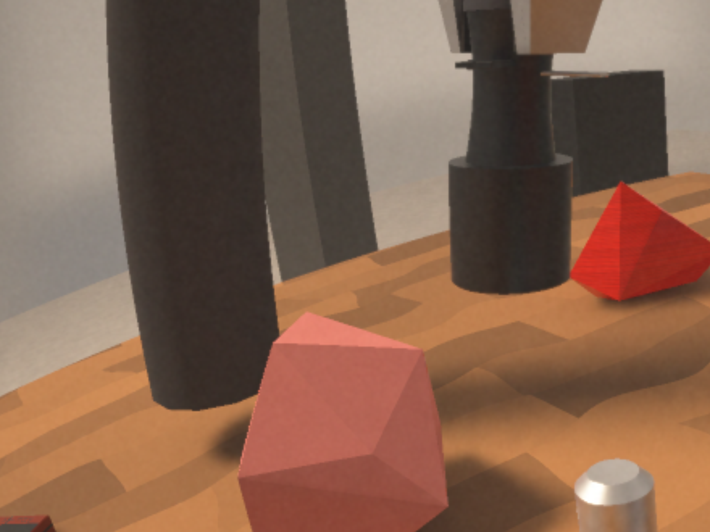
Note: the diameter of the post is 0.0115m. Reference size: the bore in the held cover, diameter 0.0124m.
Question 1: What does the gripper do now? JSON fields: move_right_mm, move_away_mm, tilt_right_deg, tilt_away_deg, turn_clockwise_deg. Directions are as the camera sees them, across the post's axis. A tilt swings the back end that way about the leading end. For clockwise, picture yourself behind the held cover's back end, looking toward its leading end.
{"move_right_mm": 11.9, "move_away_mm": -26.9, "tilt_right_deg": -6, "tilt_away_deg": 0, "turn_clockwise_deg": 0}
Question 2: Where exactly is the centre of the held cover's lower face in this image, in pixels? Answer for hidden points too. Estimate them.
[510, 277]
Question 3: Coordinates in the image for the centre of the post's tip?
[612, 471]
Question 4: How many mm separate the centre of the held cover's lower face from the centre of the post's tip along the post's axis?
22 mm
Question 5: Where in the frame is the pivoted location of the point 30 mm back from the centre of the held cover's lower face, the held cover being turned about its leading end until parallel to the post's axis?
[491, 90]
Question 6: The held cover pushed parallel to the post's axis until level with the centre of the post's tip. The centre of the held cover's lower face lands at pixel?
[527, 404]
